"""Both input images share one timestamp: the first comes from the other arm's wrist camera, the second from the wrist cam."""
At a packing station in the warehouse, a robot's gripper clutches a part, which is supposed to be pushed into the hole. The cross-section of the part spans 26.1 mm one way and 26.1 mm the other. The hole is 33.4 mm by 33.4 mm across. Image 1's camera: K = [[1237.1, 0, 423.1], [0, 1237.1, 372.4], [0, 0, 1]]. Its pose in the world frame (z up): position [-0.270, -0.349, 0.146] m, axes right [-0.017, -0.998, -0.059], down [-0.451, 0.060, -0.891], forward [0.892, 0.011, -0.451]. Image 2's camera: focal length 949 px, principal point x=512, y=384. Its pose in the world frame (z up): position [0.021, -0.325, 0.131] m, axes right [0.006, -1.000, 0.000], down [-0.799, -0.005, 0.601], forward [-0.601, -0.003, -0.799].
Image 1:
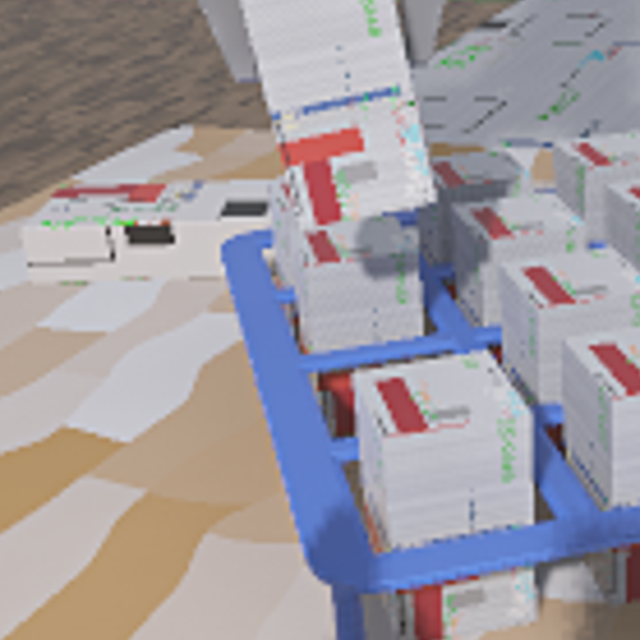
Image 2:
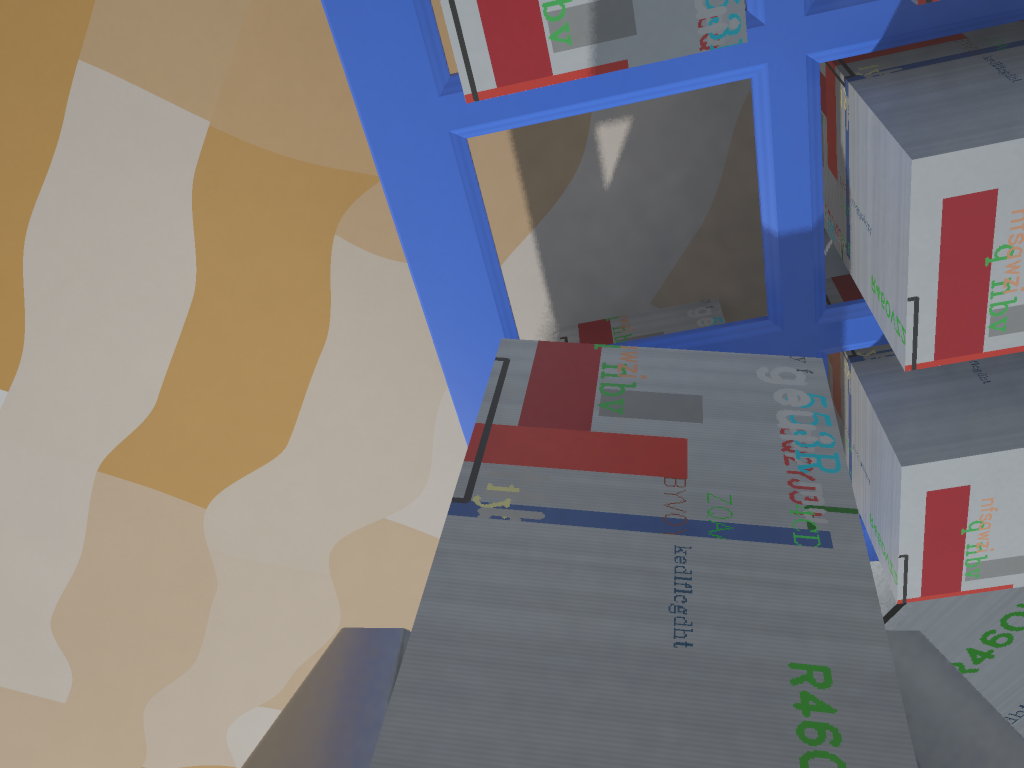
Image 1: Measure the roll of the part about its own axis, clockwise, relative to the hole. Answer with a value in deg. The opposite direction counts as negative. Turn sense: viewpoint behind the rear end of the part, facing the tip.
11
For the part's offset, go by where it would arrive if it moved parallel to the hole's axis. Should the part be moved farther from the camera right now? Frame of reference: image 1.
Yes
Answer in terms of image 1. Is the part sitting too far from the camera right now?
No
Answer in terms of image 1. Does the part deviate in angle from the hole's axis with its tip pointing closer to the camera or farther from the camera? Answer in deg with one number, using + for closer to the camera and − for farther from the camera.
4
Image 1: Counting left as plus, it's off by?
2 mm
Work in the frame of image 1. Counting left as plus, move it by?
-2 mm
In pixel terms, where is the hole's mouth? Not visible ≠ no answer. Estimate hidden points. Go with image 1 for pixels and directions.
x=394, y=386
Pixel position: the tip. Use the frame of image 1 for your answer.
x=368, y=197
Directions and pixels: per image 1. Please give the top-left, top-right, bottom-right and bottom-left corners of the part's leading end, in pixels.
x=307, y=194, x=430, y=167, x=436, y=201, x=300, y=230
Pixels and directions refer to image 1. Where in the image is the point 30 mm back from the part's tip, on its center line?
x=332, y=45
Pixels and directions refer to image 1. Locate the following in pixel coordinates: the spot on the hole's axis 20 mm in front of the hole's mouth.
x=388, y=300
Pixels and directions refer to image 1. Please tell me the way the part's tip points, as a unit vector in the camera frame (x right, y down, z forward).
[0.21, 0.90, 0.39]
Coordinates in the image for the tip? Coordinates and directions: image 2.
x=648, y=472
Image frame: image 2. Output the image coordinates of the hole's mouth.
x=627, y=238
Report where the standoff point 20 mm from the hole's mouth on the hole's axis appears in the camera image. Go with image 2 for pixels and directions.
x=645, y=326
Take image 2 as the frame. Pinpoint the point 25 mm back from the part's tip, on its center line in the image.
x=637, y=701
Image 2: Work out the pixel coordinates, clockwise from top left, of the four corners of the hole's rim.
x=465, y=141, x=753, y=80, x=770, y=323, x=525, y=367
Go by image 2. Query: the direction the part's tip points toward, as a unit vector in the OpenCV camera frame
[0.15, -0.55, 0.82]
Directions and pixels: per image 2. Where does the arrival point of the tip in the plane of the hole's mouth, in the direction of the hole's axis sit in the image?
x=609, y=243
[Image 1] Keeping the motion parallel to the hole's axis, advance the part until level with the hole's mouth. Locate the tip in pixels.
x=384, y=389
